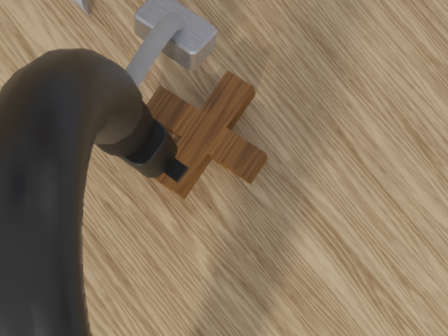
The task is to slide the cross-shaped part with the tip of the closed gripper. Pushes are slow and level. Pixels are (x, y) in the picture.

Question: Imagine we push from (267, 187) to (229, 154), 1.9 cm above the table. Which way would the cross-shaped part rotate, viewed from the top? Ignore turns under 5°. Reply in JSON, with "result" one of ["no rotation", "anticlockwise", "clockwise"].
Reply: {"result": "no rotation"}
